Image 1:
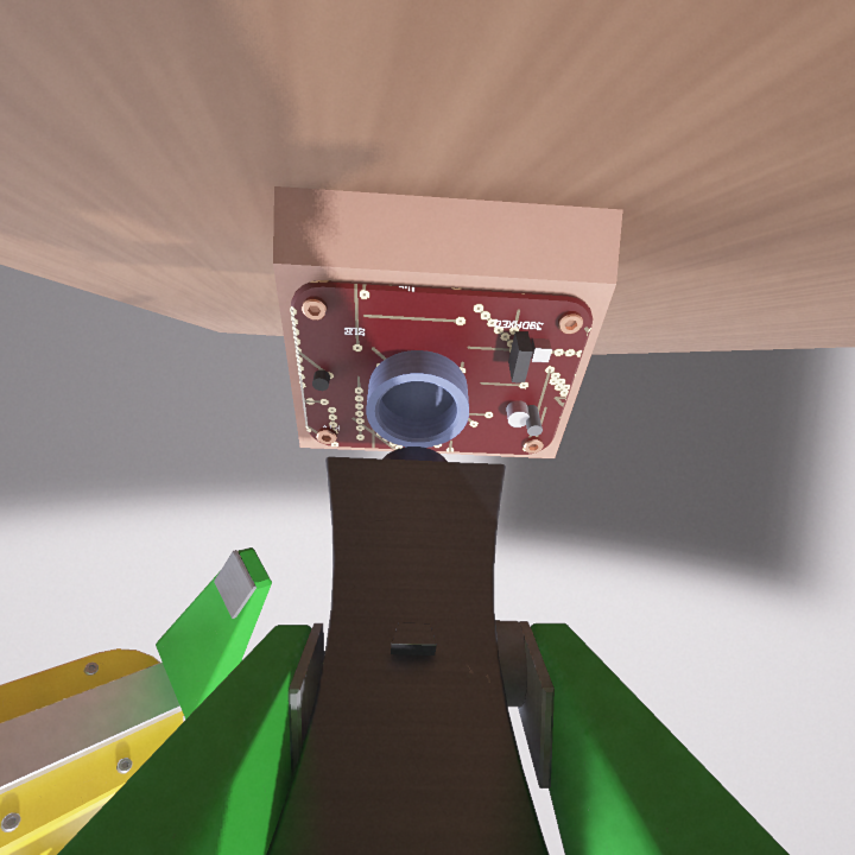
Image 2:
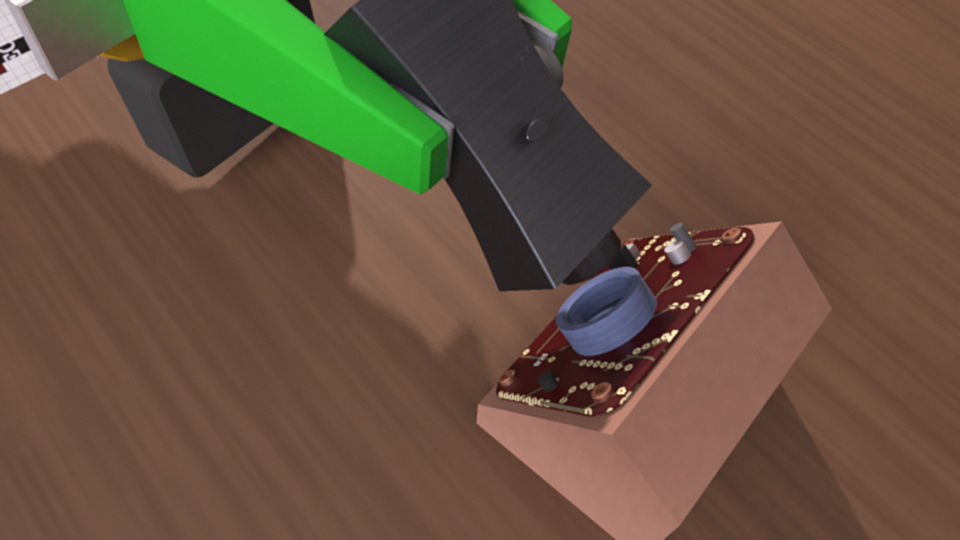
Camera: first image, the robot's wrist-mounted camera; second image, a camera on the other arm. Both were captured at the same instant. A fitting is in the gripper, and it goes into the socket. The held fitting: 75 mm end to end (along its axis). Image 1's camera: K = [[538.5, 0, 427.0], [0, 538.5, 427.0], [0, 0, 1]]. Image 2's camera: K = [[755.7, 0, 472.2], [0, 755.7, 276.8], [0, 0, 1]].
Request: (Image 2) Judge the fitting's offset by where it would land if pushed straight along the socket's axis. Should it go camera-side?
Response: No.
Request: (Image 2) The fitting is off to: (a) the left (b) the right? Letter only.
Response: b
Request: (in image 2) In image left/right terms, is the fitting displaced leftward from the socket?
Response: No
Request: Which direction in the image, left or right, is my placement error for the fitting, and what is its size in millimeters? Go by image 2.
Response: Right, 4 mm
